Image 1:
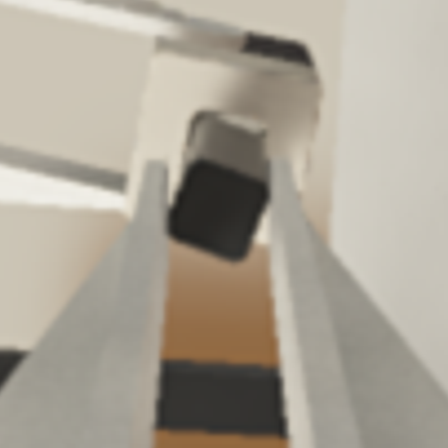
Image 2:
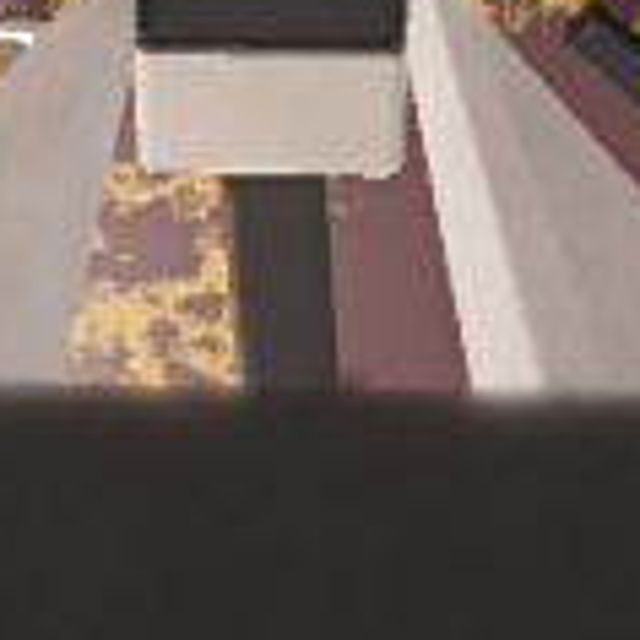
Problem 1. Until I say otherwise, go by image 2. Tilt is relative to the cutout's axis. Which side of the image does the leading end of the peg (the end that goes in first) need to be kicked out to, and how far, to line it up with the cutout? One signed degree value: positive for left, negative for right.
-4°
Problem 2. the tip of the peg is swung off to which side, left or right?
left
